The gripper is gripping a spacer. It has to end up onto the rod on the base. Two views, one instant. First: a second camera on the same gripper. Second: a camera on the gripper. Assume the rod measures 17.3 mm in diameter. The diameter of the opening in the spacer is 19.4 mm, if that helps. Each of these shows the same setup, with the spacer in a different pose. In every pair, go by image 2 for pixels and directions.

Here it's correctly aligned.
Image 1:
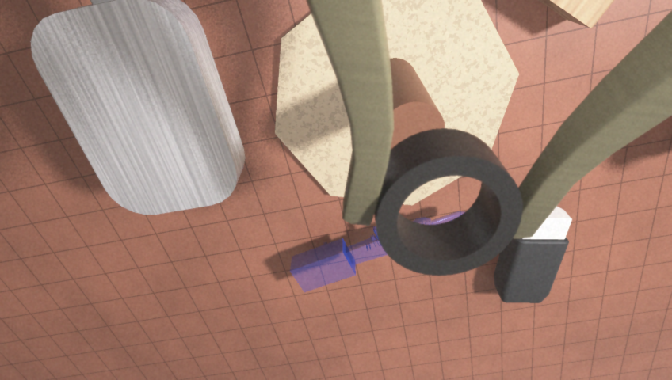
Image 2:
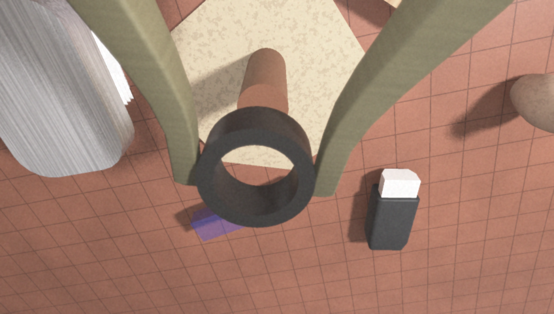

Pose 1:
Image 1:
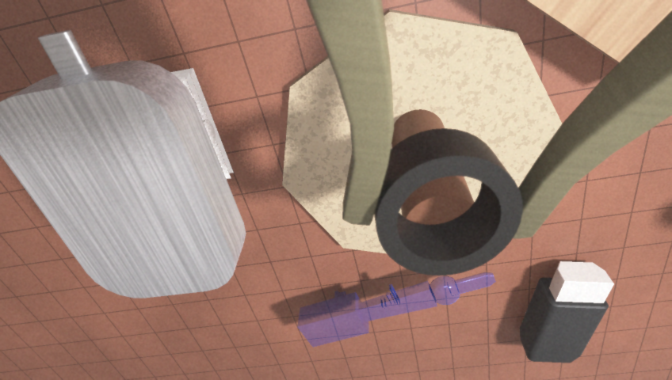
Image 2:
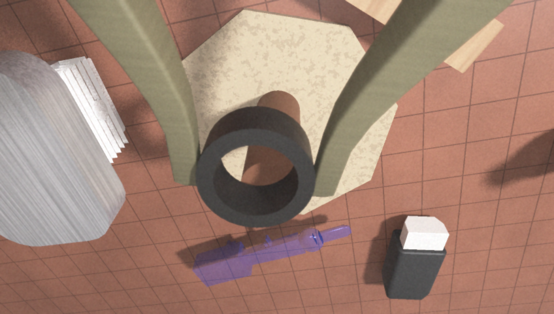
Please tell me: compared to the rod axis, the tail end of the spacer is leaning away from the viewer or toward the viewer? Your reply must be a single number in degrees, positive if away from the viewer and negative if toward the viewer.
-3
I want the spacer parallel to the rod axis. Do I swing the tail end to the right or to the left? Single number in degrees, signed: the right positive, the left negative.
-2
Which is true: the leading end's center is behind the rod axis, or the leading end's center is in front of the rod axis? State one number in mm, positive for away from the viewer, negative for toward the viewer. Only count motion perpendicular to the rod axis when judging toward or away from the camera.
-10.9
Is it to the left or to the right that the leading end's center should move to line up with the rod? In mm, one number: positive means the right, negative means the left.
4.4
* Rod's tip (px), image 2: (271, 186)
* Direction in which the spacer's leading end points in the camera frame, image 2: [-0.01, -0.52, 0.85]

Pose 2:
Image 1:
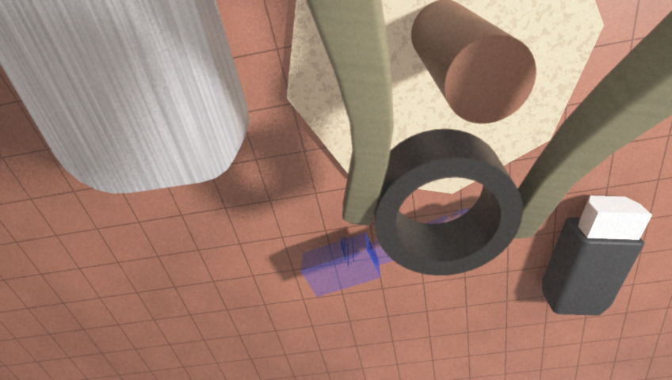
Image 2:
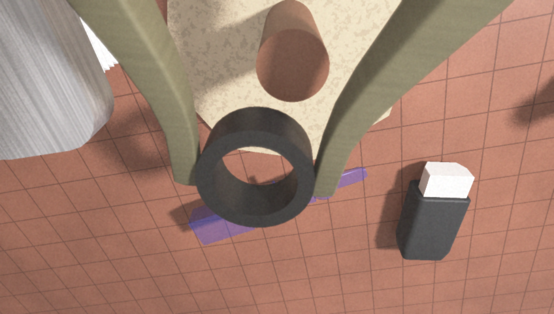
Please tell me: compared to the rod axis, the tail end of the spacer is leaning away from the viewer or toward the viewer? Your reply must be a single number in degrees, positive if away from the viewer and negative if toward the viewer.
1
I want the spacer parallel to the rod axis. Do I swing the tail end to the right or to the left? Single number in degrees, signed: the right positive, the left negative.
1
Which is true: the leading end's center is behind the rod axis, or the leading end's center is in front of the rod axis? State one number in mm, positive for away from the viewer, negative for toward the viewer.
22.0
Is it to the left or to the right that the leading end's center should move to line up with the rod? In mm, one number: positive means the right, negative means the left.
7.2
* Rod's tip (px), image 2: (292, 67)
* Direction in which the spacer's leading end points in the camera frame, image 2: [0.02, -0.54, 0.84]

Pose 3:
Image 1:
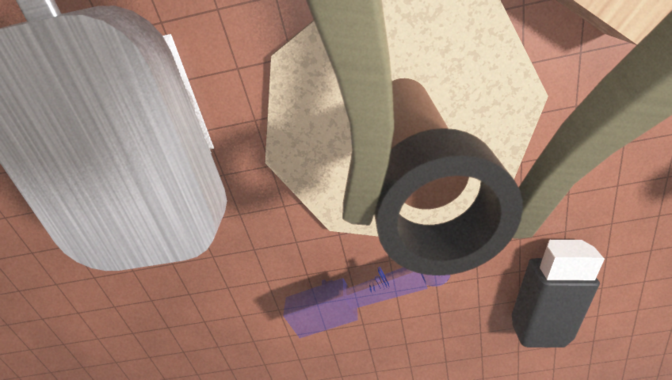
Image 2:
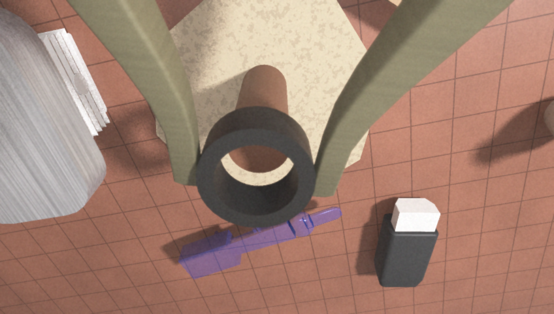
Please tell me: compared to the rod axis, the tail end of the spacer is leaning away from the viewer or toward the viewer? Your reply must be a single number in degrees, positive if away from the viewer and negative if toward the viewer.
0
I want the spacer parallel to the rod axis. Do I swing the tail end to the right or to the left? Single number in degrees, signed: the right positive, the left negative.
-1
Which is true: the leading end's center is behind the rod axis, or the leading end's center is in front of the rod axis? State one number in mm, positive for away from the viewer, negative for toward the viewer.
0.0
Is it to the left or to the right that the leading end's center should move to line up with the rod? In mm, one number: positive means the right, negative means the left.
0.0
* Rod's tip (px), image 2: (258, 146)
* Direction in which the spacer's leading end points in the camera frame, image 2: [-0.03, -0.52, 0.85]
